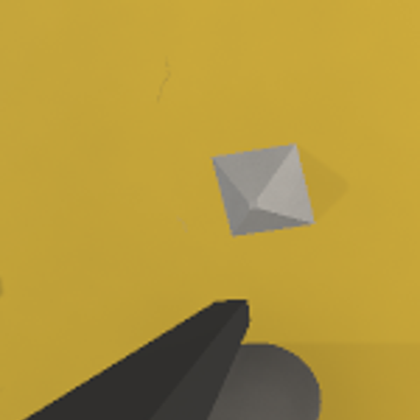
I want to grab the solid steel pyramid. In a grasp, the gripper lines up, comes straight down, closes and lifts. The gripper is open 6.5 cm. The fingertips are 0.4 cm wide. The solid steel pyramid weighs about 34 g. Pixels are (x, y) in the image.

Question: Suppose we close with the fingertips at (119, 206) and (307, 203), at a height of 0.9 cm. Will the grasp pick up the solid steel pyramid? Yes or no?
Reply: No
